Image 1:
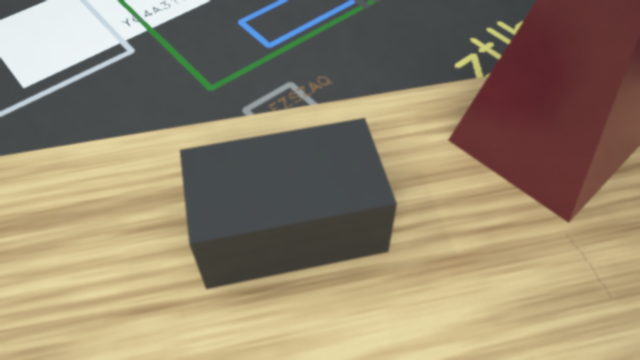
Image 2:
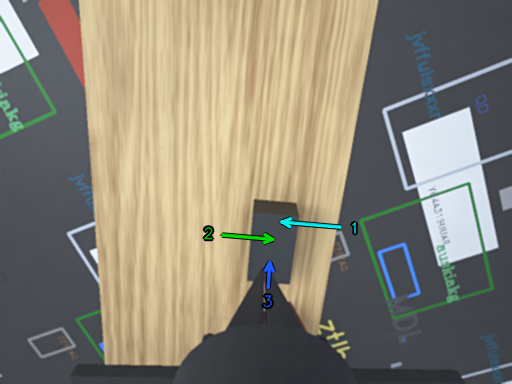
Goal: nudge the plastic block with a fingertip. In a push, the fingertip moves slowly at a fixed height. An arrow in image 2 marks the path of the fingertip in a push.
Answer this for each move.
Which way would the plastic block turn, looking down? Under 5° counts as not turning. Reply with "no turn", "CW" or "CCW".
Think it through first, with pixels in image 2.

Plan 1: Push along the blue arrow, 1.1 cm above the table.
Center of mass: [271, 241]
Path: [268, 287] to [269, 262]
The line of the push goes through the center of mass.
That leaves almost no lever to turn it.
Answer: no turn
